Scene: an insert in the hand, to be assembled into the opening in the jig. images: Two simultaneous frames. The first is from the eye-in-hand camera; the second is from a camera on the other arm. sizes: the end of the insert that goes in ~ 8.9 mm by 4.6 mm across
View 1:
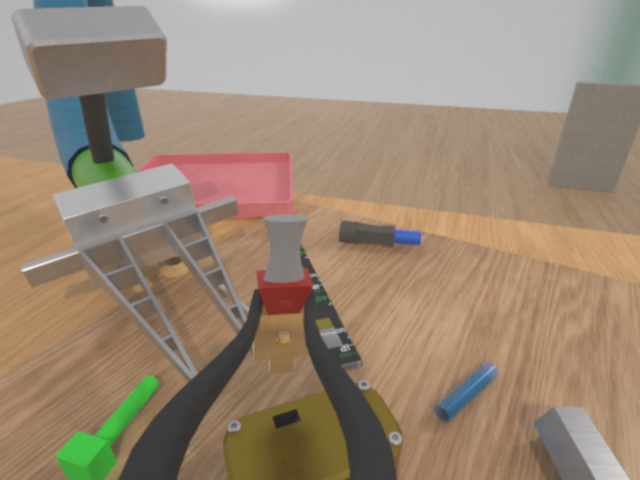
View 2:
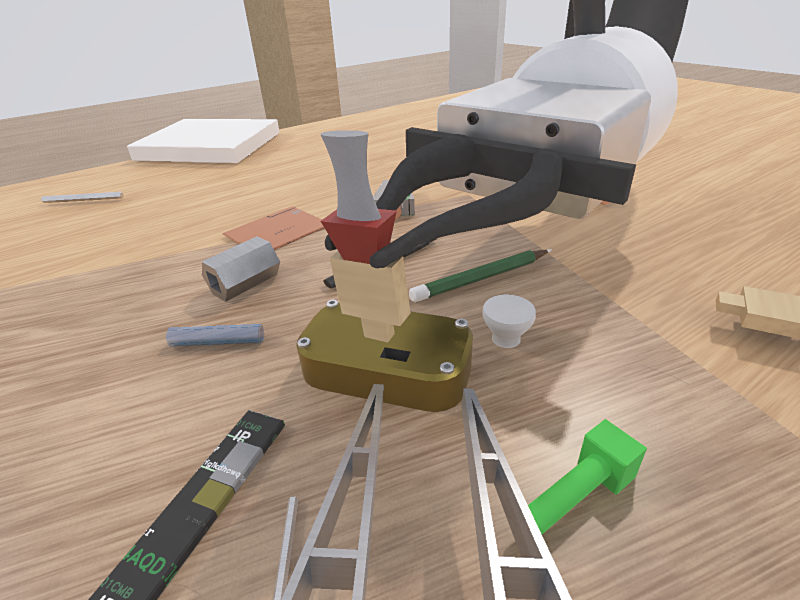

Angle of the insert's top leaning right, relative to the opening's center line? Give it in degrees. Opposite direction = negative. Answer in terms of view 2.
-4
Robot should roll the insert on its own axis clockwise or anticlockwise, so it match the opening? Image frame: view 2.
anticlockwise
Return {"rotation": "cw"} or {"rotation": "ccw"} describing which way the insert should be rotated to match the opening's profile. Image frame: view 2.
{"rotation": "ccw"}
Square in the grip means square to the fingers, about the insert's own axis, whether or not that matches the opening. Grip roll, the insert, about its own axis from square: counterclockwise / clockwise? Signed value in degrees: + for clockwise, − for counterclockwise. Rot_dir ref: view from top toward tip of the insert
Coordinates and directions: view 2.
-11
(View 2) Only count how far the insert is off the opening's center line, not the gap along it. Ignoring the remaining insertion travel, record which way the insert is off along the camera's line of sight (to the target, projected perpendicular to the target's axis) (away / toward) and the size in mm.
Toward, 9.0 mm
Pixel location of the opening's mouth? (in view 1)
x=286, y=418
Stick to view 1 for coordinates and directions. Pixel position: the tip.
x=280, y=368
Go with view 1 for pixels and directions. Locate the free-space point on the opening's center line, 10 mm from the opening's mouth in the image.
x=285, y=401
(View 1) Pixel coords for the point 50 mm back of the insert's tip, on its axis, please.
x=284, y=259
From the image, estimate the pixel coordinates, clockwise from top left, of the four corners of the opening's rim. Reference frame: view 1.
x=272, y=416, x=296, y=408, x=301, y=420, x=275, y=429
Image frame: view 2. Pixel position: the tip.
x=379, y=335
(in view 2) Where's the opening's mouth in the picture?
x=395, y=354
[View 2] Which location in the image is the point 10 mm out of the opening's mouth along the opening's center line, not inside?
x=393, y=332
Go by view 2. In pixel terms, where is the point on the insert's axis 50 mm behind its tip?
x=353, y=190
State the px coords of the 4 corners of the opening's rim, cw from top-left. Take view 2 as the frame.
x=384, y=347, x=411, y=351, x=406, y=362, x=379, y=357
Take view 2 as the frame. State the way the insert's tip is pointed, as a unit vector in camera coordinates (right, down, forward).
[0.12, 0.83, 0.55]
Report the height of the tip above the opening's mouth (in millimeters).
16.4 mm
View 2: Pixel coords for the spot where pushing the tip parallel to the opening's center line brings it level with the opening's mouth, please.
x=382, y=372
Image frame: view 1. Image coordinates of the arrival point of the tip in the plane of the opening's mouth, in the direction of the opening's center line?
x=282, y=397
